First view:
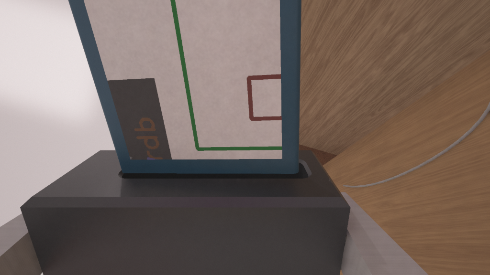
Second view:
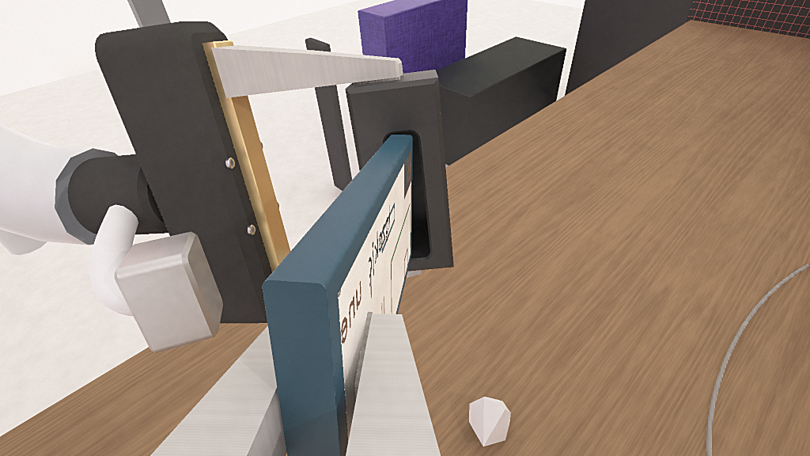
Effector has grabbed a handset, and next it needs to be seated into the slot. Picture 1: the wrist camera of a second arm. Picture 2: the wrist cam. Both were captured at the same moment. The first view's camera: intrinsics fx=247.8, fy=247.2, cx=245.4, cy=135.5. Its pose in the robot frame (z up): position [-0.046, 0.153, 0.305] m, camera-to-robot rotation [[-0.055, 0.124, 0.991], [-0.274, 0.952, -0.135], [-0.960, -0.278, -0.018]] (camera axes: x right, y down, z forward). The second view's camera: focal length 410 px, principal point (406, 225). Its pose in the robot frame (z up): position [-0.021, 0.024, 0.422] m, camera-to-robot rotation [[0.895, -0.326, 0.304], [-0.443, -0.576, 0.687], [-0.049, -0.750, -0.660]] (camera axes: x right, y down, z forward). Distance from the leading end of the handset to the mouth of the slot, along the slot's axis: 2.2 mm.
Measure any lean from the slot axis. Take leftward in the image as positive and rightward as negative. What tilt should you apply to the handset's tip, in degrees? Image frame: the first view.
5°

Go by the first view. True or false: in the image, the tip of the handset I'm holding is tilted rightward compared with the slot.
True

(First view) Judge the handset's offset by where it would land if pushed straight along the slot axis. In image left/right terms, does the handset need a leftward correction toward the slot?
No

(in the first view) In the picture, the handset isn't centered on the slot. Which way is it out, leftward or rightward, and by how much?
Leftward, 2 mm

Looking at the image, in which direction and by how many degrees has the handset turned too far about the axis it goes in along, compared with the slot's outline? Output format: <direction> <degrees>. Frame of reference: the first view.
clockwise 7

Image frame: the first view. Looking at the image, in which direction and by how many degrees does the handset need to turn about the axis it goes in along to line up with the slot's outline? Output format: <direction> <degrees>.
counterclockwise 7

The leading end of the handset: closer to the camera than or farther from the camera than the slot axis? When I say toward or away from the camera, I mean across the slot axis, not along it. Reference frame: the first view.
closer

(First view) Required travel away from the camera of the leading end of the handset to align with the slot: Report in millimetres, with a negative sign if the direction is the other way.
3

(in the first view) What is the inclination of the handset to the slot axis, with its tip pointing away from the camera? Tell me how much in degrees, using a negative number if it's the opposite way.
4

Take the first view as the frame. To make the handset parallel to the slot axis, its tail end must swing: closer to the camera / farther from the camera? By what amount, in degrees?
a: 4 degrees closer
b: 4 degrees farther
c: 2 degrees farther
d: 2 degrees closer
b
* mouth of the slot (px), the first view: (216, 167)
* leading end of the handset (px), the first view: (209, 165)
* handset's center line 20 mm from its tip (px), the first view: (200, 105)
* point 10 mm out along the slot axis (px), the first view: (215, 139)
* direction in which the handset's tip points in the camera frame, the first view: [0.07, 0.91, 0.40]
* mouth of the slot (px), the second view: (409, 200)
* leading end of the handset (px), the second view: (401, 199)
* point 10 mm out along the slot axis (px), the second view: (408, 209)
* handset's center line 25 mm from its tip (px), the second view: (392, 220)
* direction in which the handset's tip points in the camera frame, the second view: [0.11, -0.38, 0.92]
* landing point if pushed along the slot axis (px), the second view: (401, 197)
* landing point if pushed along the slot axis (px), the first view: (209, 171)

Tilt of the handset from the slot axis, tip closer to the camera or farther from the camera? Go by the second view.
farther

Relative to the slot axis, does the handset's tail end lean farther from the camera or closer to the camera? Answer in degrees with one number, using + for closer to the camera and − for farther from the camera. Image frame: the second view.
3
